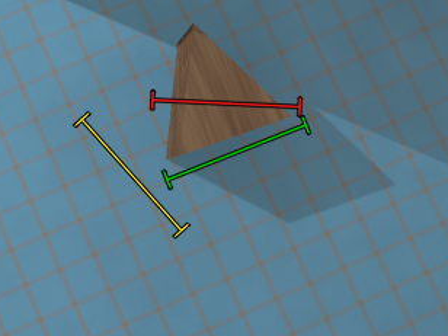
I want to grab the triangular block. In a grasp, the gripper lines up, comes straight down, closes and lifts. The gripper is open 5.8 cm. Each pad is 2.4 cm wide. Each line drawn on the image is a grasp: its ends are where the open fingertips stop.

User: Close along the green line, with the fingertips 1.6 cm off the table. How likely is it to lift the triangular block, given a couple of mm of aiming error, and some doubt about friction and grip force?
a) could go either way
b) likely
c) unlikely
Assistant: b
